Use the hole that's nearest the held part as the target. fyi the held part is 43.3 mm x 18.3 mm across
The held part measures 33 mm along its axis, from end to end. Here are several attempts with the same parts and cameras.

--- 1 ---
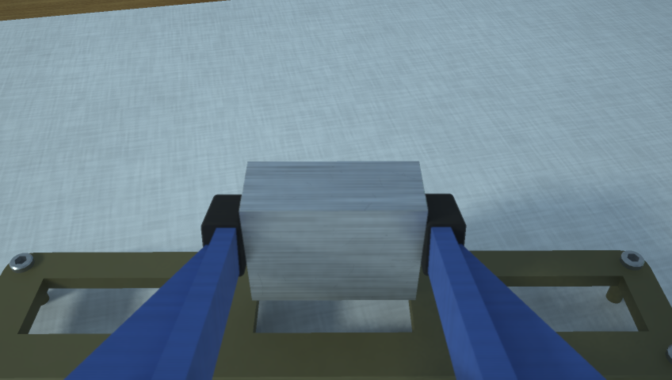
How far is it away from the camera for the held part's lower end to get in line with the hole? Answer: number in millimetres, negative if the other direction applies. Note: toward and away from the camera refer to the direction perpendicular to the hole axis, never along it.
0.0
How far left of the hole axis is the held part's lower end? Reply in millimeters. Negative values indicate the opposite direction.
0.0
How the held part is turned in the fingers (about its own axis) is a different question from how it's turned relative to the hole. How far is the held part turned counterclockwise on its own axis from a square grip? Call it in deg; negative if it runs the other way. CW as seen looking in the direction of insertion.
0
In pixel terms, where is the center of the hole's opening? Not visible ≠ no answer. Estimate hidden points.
[333, 303]
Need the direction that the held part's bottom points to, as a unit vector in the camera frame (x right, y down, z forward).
[0.00, 0.75, 0.66]

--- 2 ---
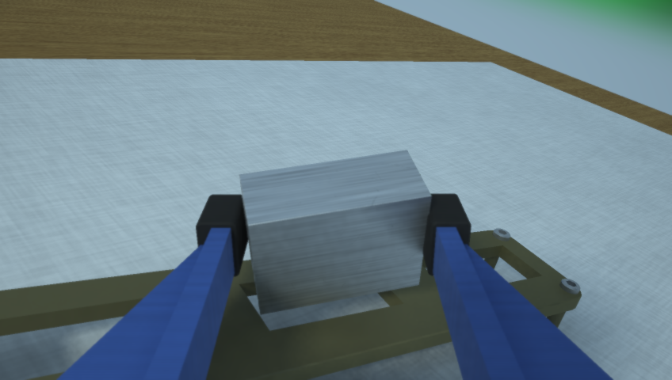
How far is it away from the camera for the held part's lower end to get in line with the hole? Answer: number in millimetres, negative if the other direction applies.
3.9
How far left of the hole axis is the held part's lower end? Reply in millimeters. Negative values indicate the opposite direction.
-1.1
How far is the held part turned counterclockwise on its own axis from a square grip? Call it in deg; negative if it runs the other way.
13
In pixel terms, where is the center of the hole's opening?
[324, 294]
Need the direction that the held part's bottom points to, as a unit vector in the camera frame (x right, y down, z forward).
[0.00, 0.75, 0.66]

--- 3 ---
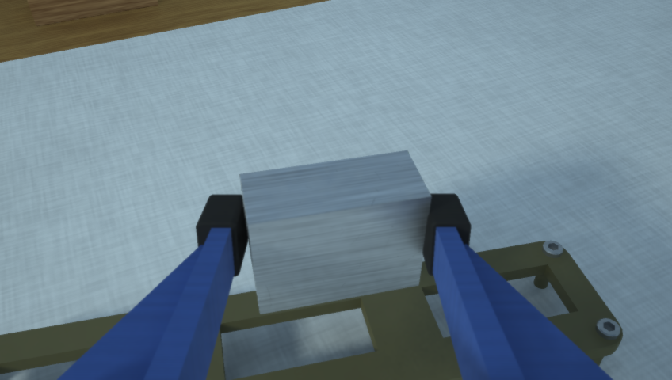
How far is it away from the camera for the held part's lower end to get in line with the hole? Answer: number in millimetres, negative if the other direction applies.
-2.0
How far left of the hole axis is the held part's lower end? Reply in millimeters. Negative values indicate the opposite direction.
-11.1
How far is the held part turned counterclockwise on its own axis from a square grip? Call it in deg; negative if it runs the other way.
13
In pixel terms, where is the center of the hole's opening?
[297, 337]
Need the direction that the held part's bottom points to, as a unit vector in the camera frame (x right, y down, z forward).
[0.00, 0.75, 0.66]

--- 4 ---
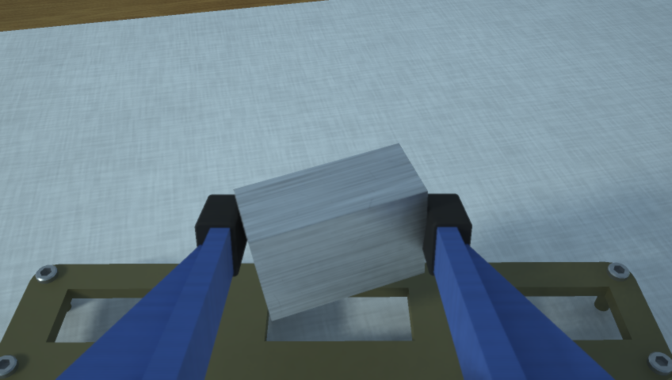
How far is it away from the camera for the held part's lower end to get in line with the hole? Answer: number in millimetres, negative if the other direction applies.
4.1
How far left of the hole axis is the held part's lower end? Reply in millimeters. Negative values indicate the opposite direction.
0.1
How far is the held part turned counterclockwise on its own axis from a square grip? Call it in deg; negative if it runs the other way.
17
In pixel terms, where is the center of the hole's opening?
[339, 313]
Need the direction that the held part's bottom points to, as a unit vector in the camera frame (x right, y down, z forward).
[0.08, 0.69, 0.72]

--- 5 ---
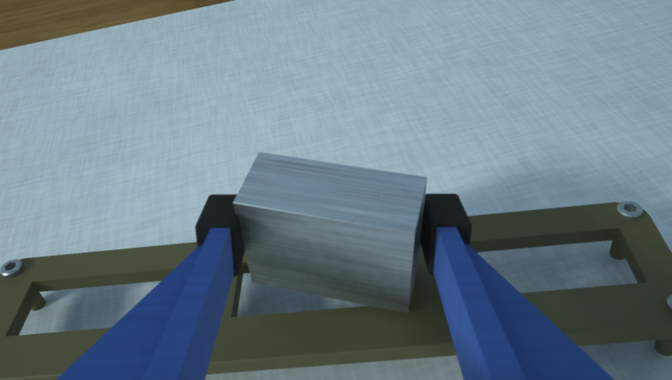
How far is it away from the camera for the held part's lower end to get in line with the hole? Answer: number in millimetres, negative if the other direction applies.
1.3
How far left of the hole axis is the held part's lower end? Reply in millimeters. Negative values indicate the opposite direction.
-7.0
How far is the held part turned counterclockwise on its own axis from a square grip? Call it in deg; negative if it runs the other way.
-15
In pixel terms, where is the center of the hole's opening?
[313, 281]
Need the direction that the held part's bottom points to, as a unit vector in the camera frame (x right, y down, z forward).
[0.04, 0.69, 0.72]

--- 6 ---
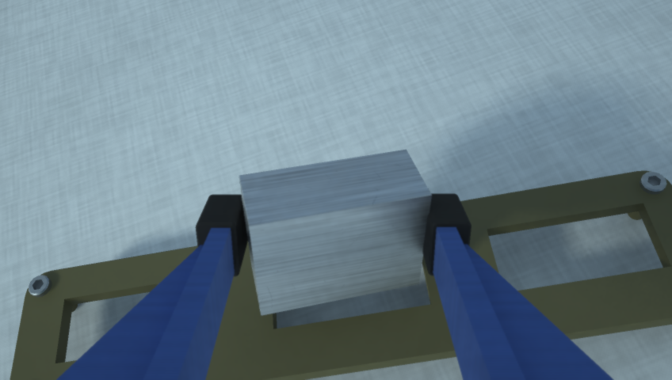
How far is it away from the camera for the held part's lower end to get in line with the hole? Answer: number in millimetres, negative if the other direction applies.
0.0
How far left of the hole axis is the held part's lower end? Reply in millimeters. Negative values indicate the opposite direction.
2.7
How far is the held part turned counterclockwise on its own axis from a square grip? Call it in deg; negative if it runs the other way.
14
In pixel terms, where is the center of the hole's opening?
[347, 283]
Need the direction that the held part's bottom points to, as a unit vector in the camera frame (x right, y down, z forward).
[0.00, 0.75, 0.66]
